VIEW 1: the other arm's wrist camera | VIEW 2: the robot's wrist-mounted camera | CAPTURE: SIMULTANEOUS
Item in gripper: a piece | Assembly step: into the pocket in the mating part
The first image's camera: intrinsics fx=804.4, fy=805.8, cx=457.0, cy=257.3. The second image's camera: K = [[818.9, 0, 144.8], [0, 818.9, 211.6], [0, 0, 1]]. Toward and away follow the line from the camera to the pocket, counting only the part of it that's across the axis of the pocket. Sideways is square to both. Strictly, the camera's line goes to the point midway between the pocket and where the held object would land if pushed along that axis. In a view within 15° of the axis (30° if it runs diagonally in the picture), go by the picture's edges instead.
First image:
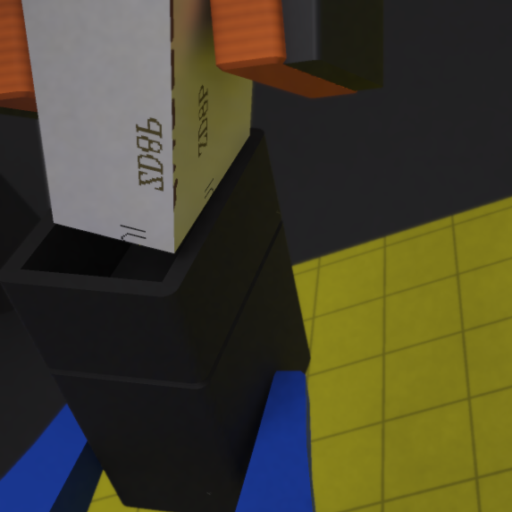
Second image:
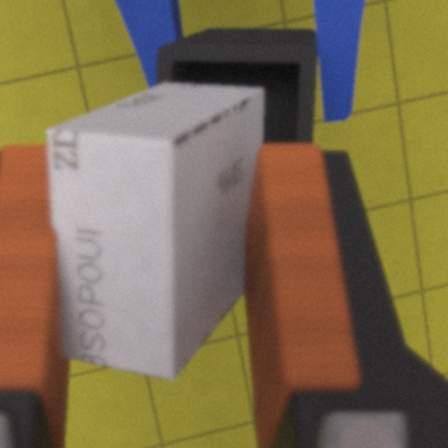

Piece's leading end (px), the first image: (161, 178)
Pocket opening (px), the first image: (144, 196)
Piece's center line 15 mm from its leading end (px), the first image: (158, 63)
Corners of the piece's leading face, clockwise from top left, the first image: (153, 115), (244, 139), (171, 252), (60, 224)
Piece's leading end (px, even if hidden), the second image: (213, 179)
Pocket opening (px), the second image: (232, 168)
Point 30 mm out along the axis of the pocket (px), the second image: (201, 234)
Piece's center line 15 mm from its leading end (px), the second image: (167, 214)
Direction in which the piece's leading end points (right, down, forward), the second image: [0.41, -0.29, 0.87]
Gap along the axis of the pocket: 2 mm
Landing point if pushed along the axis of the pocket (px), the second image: (215, 176)
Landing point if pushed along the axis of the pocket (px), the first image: (166, 192)
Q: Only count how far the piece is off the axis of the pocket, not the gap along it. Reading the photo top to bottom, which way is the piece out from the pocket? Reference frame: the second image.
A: Toward the bottom
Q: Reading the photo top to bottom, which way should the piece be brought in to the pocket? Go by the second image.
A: Toward the top
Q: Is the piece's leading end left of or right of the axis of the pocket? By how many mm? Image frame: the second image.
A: 2 mm left
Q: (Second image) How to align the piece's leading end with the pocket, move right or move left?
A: Right
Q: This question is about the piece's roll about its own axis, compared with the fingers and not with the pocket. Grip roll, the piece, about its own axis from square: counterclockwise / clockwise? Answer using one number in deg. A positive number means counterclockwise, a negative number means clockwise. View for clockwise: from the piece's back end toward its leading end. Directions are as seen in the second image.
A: 1
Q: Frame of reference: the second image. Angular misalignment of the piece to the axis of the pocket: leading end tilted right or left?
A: Right
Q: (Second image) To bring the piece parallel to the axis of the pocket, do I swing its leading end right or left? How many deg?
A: 13° left
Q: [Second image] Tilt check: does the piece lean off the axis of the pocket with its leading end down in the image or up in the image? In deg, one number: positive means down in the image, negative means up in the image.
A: -3
